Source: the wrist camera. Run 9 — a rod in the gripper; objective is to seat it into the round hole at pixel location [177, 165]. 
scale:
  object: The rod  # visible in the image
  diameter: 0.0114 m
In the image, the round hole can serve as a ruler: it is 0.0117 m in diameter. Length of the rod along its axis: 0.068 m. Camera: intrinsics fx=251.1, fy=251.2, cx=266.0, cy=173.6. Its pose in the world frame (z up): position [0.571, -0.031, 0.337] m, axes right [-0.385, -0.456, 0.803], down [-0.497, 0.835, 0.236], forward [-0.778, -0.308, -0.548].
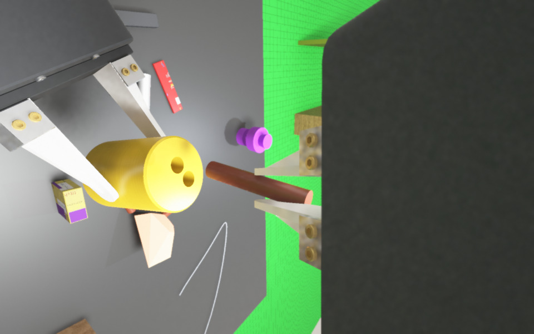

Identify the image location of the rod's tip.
[211, 169]

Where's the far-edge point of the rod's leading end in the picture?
[217, 169]

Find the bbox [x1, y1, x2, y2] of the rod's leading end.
[205, 161, 217, 177]

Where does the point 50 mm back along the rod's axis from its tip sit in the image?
[278, 190]

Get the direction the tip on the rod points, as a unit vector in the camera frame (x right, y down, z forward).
[-0.85, -0.25, 0.47]

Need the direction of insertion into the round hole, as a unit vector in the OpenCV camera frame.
[-0.90, 0.00, 0.45]

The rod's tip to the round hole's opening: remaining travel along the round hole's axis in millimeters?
25.5 mm

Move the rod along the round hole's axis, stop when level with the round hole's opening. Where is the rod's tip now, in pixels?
[182, 169]

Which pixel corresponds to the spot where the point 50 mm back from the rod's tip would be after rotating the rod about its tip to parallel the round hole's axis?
[282, 169]

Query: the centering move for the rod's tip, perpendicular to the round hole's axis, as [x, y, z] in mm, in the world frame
[5.4, -0.2, -0.1]

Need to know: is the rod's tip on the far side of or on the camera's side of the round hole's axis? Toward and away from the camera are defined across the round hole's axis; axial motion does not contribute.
Far side

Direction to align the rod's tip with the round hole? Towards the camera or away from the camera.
Towards

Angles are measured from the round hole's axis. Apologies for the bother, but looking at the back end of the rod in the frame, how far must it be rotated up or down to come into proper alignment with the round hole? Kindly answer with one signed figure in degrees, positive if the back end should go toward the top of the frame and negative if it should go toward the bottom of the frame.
+14°

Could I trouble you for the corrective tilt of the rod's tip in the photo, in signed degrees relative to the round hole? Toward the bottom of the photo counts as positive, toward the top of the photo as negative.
+14°

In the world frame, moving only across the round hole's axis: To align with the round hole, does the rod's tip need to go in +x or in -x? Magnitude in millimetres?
+x, 5.4 mm

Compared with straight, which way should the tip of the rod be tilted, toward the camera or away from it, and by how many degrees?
Toward the camera, 3°

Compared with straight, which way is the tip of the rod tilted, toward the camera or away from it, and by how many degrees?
Away from the camera, 3°

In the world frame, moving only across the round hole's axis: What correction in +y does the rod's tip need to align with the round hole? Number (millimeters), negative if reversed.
-0.2

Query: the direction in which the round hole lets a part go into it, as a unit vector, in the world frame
[0.00, 0.27, -0.96]
